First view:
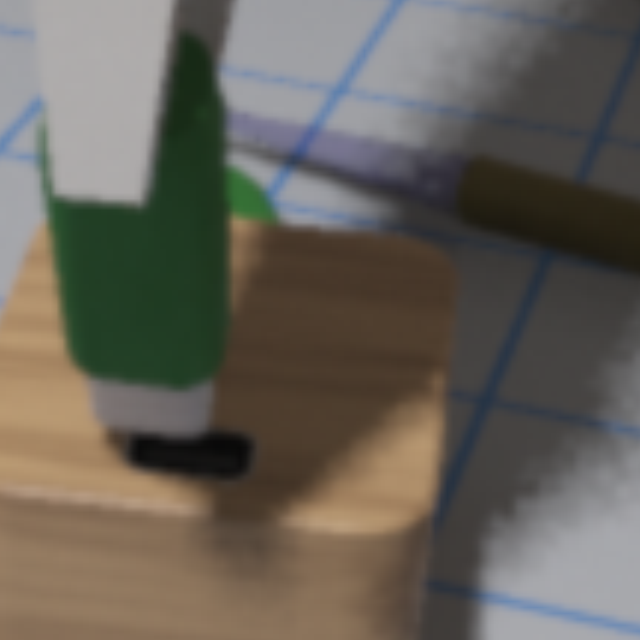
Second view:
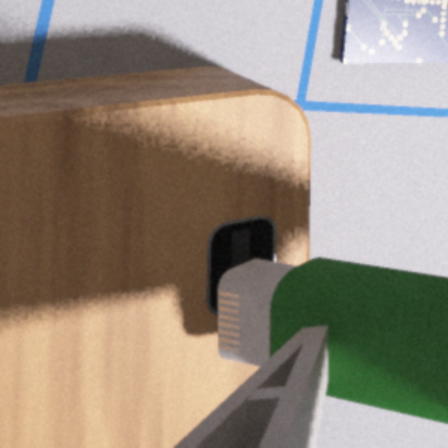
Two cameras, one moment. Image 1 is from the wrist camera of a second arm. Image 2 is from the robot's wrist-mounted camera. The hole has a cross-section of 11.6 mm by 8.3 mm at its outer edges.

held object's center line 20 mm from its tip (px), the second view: [362, 331]
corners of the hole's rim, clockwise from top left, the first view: [136, 421], [257, 434], [246, 482], [122, 468]
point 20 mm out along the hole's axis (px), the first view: [197, 248]
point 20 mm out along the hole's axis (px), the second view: [291, 313]
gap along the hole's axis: 4 mm

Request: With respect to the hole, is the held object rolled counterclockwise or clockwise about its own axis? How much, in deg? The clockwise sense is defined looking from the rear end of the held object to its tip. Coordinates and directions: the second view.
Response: 0.3° counterclockwise
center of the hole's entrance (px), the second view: [242, 265]
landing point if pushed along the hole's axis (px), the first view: [152, 438]
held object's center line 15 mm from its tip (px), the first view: [145, 301]
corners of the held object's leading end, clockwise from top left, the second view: [216, 274], [262, 254], [262, 338], [216, 363]
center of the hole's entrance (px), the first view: [190, 451]

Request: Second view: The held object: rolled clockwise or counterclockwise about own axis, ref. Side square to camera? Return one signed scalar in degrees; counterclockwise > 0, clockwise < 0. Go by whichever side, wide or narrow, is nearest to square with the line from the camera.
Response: +27.0

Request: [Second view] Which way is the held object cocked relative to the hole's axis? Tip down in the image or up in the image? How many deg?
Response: 1.2° down
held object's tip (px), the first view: [152, 396]

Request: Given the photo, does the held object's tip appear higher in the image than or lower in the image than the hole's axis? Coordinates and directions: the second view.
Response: lower
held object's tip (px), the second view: [239, 307]
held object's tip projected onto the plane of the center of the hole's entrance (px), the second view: [230, 296]

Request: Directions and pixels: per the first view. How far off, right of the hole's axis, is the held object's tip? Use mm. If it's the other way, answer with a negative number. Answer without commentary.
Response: -4
